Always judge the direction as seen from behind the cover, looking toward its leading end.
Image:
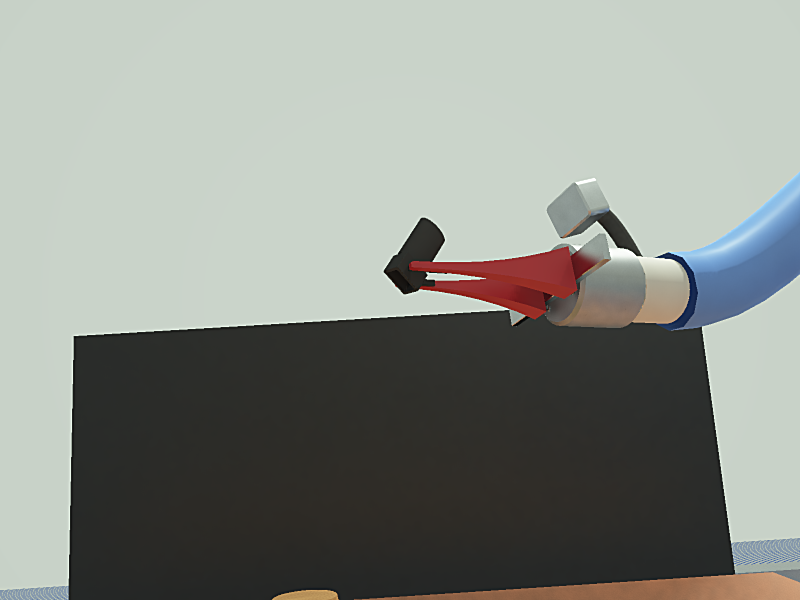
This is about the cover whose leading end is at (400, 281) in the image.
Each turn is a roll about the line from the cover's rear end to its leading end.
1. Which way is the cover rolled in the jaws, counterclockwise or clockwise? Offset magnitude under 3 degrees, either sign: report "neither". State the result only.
Counterclockwise
